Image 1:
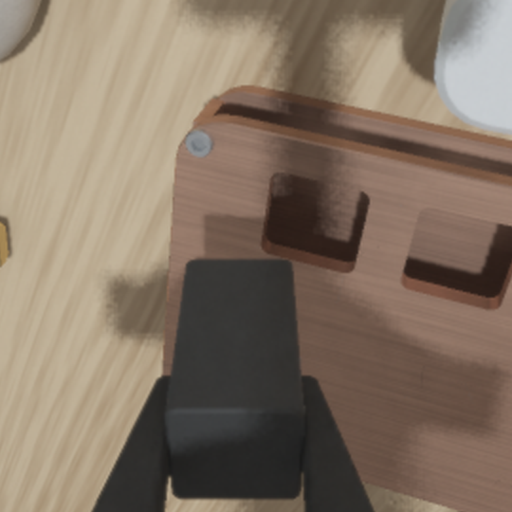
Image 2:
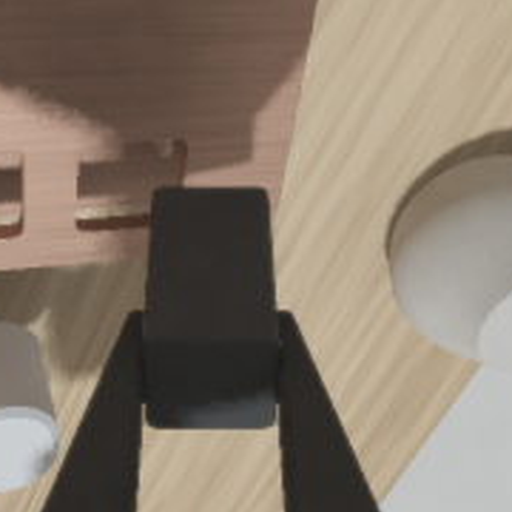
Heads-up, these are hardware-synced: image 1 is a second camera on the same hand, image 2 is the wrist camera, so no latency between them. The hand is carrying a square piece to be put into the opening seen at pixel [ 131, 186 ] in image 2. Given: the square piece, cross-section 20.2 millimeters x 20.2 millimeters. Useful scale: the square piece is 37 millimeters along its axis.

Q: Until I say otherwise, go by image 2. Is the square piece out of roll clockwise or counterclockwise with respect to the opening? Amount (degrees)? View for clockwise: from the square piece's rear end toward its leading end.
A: Counterclockwise, 7°
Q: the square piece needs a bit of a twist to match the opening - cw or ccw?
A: cw
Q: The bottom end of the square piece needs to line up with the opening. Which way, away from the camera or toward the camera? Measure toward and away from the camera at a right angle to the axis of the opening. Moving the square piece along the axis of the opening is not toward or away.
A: Away
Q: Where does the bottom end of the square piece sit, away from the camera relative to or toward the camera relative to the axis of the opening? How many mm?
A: Toward, 2.5 mm
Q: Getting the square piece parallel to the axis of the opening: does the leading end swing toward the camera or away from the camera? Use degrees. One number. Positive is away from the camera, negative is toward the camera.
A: -5
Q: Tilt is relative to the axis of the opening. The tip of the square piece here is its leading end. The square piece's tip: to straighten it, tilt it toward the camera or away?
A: Toward, by 5°.
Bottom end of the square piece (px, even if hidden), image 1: [239, 300]
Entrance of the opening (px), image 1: [313, 224]
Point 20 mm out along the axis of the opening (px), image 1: [292, 278]
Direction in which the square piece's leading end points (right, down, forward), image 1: [0.00, -0.51, 0.86]
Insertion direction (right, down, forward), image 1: [0.26, -0.47, 0.84]
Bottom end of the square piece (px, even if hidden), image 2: [210, 230]
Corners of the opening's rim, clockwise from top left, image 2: [79, 144], [189, 138], [178, 224], [74, 233]
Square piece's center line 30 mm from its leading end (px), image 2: [210, 353]
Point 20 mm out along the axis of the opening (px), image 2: [154, 252]
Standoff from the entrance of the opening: 22.7 mm
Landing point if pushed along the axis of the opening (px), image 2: [179, 157]
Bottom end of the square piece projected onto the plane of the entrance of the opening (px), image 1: [268, 237]
